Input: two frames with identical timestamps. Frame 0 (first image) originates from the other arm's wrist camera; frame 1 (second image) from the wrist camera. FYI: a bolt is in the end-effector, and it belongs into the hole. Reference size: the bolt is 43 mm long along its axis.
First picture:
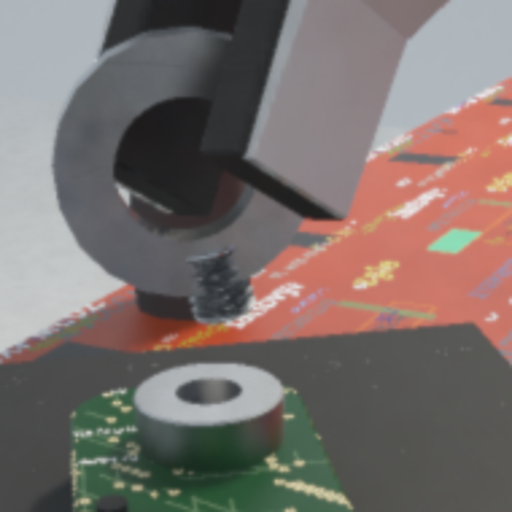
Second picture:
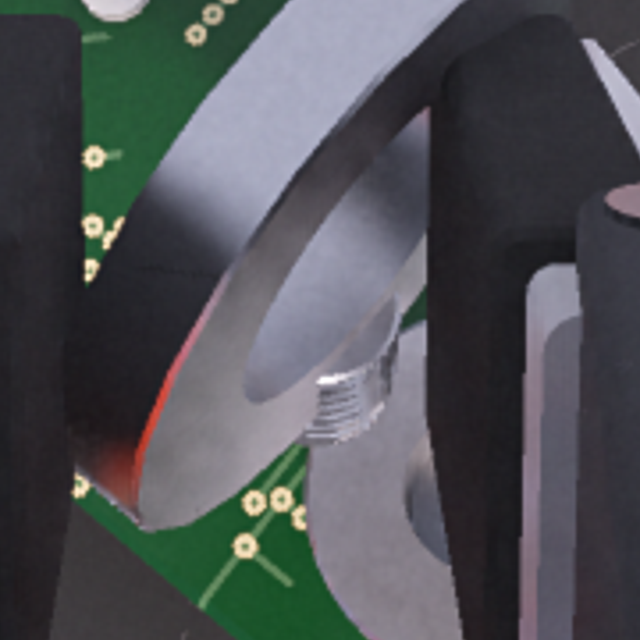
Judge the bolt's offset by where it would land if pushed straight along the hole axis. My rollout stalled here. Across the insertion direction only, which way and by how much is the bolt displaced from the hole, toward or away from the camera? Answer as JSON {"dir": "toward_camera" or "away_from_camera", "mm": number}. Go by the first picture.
{"dir": "toward_camera", "mm": 10.0}

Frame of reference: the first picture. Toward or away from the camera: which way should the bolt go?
Away from the camera

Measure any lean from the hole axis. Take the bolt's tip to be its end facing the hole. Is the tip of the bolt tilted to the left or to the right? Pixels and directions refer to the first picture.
The tip is tilted to the right.

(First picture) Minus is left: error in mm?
3.5 mm

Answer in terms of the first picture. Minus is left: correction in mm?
-3.5 mm

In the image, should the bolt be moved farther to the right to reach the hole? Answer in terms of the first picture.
No
